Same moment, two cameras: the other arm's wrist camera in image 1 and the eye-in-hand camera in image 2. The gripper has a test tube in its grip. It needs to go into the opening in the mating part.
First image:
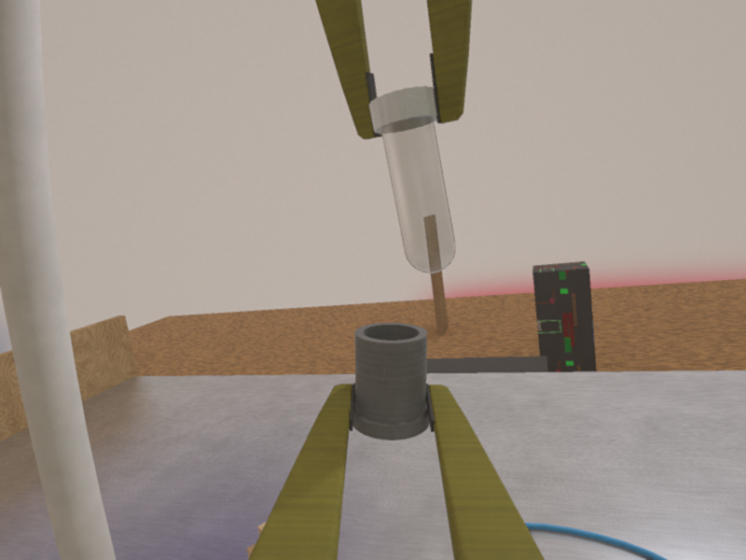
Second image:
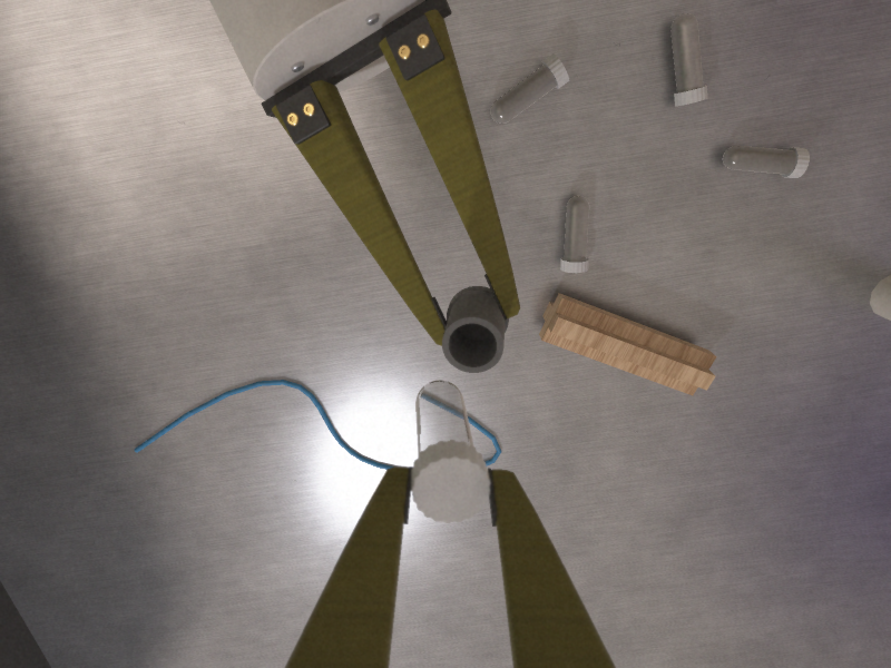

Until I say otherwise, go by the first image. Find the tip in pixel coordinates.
(434, 272)
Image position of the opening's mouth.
(391, 332)
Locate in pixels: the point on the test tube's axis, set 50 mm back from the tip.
(407, 124)
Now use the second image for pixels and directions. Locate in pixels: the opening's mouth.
(472, 345)
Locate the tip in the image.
(438, 393)
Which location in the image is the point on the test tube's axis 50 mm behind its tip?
(448, 472)
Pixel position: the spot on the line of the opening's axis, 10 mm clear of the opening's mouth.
(470, 357)
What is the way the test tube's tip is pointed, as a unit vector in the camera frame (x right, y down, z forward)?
[-0.07, -0.36, 0.93]
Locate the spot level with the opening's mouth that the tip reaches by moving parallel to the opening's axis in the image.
(444, 368)
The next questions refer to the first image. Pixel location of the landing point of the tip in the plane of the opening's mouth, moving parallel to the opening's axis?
(433, 328)
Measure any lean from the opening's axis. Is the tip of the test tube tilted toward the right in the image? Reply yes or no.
yes
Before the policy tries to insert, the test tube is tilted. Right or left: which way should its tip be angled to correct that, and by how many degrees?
Left, 11.5 degrees
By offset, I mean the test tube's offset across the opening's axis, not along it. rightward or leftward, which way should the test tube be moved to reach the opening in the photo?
leftward
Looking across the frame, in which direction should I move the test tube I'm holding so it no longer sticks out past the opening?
To the left.
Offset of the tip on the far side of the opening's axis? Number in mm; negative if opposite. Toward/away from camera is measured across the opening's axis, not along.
6
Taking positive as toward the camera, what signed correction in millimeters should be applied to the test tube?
+6 mm
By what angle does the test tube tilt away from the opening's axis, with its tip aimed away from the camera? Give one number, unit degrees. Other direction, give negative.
-1.5
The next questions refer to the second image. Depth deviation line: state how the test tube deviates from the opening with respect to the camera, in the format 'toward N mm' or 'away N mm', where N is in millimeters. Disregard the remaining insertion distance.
away 13 mm
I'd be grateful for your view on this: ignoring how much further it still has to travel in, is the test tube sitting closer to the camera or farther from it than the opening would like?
farther
